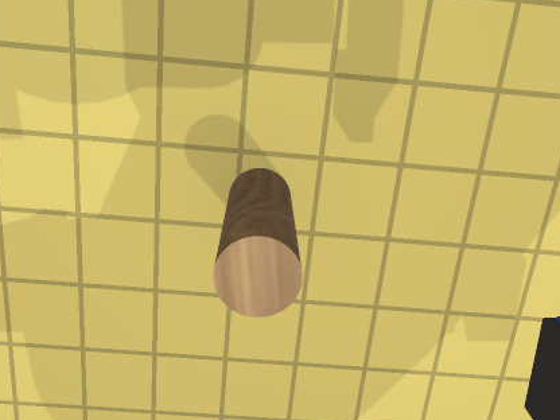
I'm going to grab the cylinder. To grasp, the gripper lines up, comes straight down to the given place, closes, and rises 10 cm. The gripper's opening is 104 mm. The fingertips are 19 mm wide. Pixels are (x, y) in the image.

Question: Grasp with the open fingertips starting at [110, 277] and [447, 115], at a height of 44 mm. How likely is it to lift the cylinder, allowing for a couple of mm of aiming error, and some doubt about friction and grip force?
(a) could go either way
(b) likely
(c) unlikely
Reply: a
